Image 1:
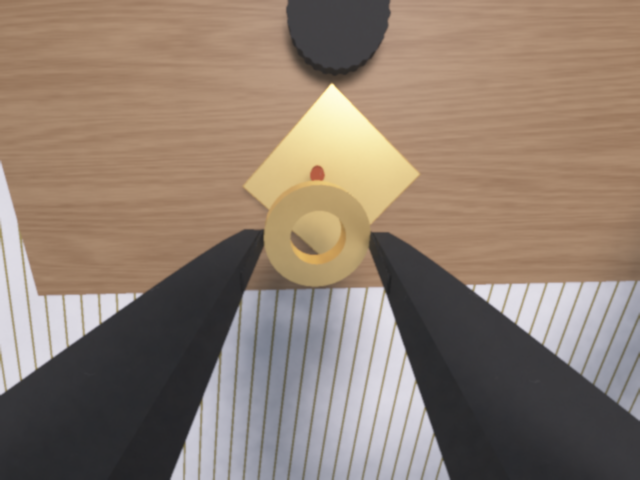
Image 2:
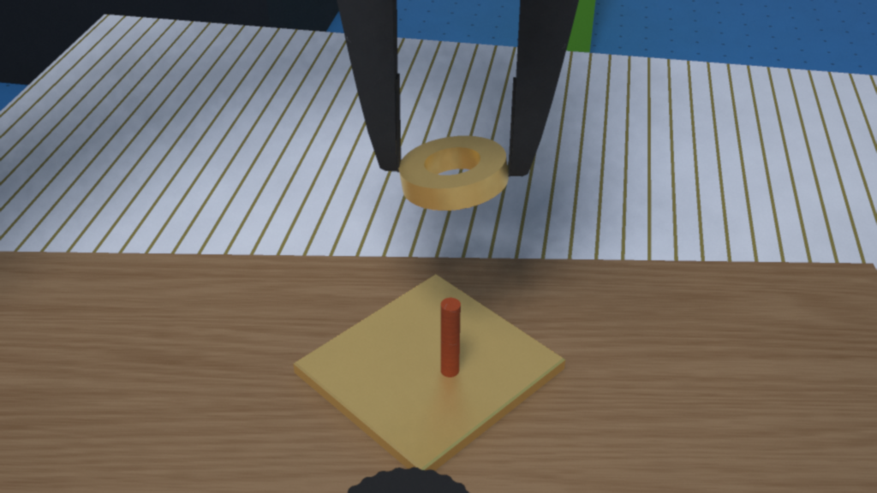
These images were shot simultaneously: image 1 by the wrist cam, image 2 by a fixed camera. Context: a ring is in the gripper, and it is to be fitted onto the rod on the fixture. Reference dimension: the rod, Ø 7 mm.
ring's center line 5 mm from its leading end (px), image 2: (453, 169)
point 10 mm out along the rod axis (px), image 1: (317, 176)
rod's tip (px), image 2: (450, 304)
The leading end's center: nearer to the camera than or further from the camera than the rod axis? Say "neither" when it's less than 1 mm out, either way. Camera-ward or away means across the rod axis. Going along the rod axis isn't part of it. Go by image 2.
further
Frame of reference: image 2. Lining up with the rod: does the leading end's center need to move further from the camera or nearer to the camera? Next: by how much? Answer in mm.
16.8 mm nearer
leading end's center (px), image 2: (455, 182)
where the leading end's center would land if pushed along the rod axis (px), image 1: (316, 211)
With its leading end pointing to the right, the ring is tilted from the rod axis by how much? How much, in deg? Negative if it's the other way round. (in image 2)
8
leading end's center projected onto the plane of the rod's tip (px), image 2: (454, 272)
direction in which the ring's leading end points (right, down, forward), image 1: [-0.14, -0.33, 0.93]
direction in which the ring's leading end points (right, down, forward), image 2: [0.13, 0.83, 0.55]
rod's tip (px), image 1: (317, 175)
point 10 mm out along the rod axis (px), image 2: (450, 282)
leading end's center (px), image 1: (315, 230)
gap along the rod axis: 39.3 mm
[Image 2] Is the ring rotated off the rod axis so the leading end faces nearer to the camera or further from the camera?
nearer
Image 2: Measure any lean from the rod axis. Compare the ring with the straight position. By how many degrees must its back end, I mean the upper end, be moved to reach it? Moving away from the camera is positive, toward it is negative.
-5°
